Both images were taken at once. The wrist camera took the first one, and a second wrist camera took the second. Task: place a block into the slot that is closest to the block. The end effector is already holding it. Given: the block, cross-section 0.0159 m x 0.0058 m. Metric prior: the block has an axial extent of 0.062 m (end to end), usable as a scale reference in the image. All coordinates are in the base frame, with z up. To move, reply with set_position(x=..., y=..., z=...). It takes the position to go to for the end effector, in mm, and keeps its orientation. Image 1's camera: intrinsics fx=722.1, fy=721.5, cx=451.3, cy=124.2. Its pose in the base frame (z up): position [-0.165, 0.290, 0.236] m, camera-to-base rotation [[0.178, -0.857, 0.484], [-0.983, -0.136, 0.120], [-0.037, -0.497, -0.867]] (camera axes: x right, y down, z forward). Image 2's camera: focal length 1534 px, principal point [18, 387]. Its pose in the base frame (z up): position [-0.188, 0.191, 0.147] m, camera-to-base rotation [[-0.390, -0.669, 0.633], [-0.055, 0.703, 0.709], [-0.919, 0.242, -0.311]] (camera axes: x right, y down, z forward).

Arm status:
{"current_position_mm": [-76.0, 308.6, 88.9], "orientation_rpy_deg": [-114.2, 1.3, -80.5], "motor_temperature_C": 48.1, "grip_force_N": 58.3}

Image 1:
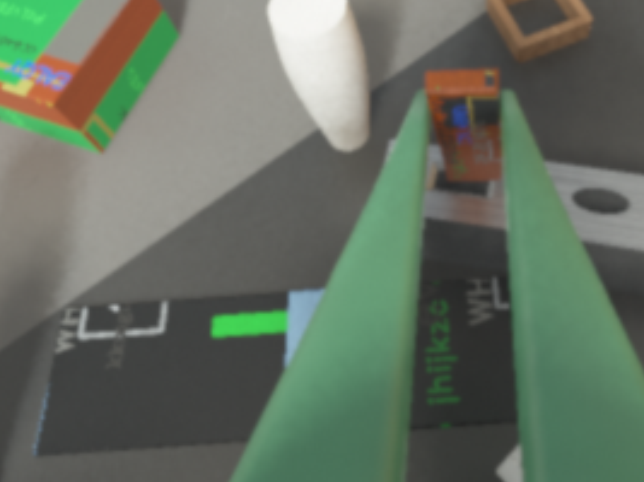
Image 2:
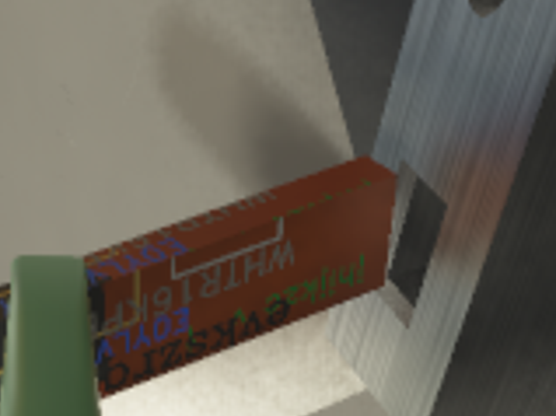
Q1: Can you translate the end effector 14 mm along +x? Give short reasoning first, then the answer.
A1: Now at [-76.0, 308.6, 88.9]
Move by [14.0, 0.0, 0.0]
x: -76.0 + 14.0 = -62.0
y: 308.6 + 0.0 = 308.6
z: 88.9 + 0.0 = 88.9
So: set_position(x=-62.0, y=308.6, z=88.9)
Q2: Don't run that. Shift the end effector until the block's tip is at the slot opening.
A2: set_position(x=-77.6, y=312.5, z=85.4)
